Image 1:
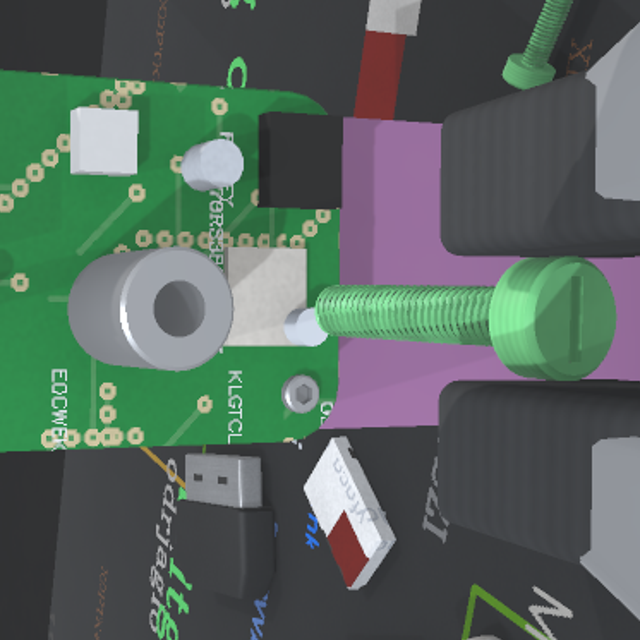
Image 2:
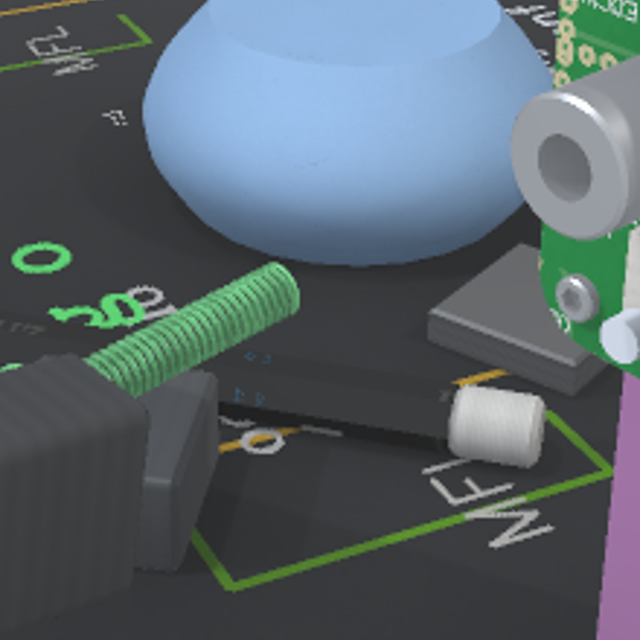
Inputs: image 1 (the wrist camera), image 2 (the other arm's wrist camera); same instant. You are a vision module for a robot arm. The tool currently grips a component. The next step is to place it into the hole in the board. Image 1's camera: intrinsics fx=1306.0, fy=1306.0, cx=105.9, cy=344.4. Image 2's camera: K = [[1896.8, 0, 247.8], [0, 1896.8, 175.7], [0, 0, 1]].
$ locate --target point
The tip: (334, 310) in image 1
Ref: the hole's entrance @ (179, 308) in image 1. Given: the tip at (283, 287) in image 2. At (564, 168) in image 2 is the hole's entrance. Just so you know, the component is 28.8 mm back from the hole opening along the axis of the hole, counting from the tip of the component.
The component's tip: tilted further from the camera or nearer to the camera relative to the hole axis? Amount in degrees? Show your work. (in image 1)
If it were straight, the component would be seen about 31° from end-on
It's seen about 37° from end-on
Its tail end leans 37 - 31 = 6° further from the camera, so its tip points nearer to the camera
So: Nearer, 6°
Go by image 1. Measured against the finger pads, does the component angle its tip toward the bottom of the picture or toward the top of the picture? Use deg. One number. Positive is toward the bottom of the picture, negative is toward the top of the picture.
-1
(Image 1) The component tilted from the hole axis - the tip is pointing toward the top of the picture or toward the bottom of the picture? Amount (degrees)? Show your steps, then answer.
Tip at (334, 310)
20 mm back along its center line: (527, 317)
If it were straight, that would be at (502, 309)
The difference has a component of 8.3 px toward the bottom of the picture
At about 16.0 px/mm, that's 8.3 / 16.0 = 0.5 mm
Its tail end leans asin(0.5 / 20) = 1° that way, so its tip points toward the top of the picture
So: Up, 1°
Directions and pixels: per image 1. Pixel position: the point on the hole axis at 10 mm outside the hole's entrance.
(225, 308)
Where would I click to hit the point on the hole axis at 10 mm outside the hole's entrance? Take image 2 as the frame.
(474, 207)
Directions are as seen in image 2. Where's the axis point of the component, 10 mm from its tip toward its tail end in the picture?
(168, 347)
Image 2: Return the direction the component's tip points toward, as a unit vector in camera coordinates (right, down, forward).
[0.78, -0.37, 0.50]
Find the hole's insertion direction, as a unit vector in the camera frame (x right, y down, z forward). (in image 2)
[0.77, -0.29, 0.57]
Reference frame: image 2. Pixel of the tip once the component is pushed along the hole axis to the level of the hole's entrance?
(561, 166)
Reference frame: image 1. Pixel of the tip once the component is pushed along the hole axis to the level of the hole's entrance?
(179, 311)
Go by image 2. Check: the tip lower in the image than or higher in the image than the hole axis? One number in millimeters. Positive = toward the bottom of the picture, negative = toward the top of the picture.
-0.2
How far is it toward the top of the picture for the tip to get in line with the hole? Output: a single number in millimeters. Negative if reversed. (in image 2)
-0.2
